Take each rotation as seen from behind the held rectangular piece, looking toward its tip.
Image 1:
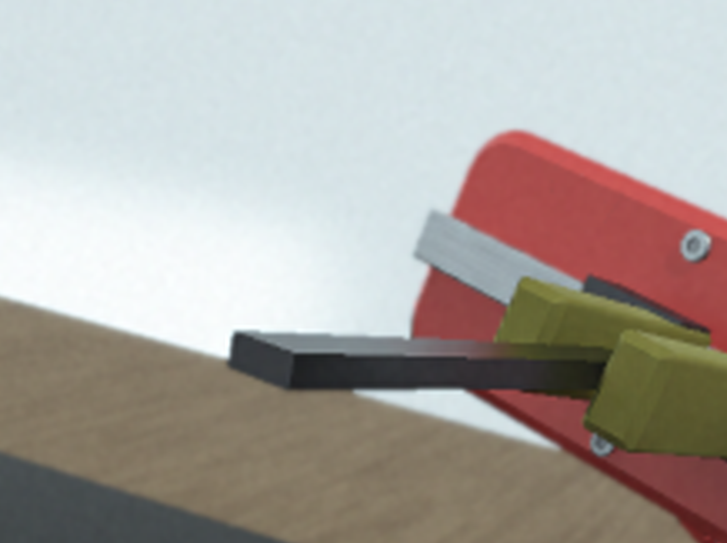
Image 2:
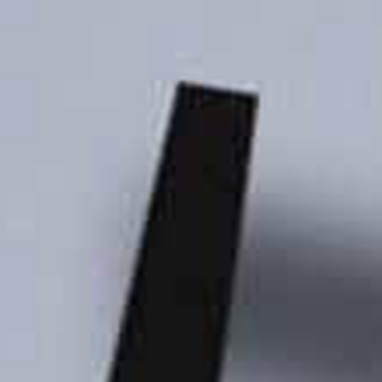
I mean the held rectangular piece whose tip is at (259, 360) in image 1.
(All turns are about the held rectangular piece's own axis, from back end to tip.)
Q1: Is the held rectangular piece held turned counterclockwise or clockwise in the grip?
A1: Clockwise
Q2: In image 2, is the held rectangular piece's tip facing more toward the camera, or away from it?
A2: Away
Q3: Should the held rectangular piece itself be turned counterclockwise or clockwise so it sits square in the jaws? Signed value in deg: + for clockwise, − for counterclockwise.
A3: -9
